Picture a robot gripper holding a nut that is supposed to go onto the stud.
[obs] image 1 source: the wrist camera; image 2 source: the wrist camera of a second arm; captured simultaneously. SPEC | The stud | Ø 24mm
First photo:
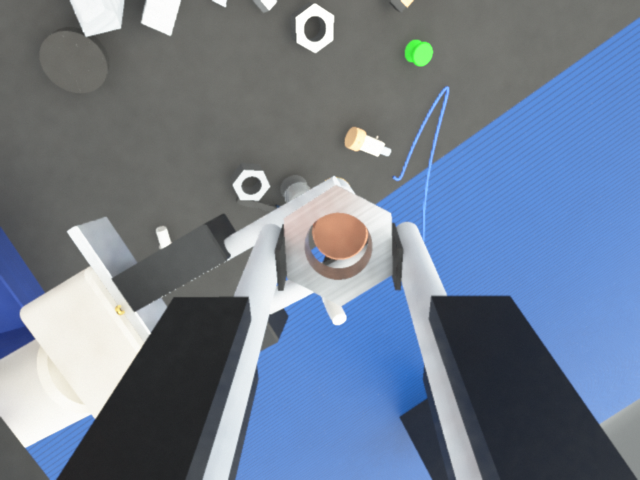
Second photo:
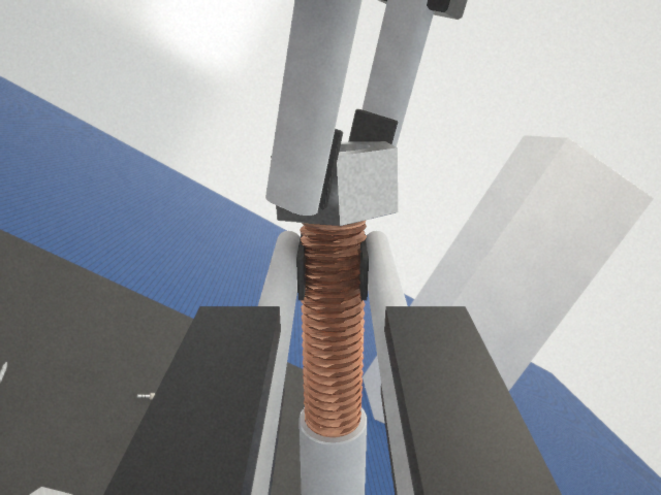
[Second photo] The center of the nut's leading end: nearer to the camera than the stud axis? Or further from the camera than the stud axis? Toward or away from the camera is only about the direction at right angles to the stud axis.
nearer
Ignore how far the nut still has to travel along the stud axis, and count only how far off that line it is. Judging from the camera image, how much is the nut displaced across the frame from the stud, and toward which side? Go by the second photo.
1.0 mm toward the right
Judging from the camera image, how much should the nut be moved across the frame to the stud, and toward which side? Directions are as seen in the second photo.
1.0 mm toward the left
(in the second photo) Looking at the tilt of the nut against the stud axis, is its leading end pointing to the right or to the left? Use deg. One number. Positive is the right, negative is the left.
3.3
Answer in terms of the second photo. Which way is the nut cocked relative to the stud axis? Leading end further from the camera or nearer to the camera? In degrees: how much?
nearer, 0.7 degrees
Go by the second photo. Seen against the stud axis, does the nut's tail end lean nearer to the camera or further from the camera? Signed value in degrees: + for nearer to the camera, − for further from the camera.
-0.7
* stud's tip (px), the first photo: [340, 233]
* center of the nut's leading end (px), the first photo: [338, 238]
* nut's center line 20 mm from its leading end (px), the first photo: [338, 246]
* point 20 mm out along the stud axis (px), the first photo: [341, 243]
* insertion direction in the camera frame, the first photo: [0.02, -0.18, 0.98]
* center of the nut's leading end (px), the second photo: [335, 208]
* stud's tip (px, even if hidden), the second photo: [332, 216]
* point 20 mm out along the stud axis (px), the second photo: [332, 158]
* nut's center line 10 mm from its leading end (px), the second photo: [334, 179]
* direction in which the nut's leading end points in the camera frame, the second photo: [0.06, 0.95, 0.31]
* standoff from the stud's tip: 3.2 mm
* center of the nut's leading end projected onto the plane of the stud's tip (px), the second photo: [335, 217]
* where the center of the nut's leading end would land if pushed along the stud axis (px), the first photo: [338, 237]
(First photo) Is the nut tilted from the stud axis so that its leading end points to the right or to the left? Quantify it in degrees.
right, 1.0 degrees
